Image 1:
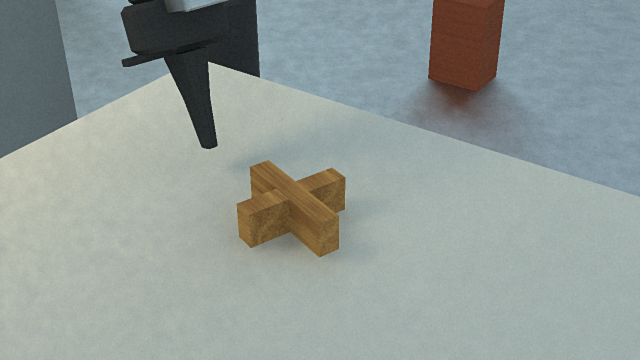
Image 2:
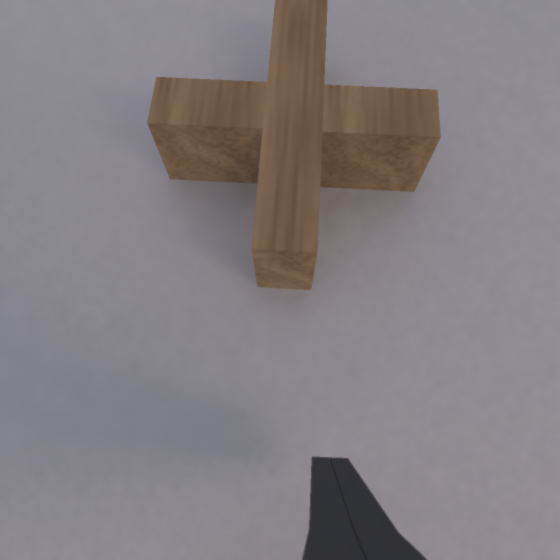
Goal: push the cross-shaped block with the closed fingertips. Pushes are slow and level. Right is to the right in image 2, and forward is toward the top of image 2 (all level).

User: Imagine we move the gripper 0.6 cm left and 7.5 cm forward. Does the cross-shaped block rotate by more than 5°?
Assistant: No

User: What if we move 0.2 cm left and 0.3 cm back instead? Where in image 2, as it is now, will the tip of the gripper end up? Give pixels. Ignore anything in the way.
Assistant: (319, 499)
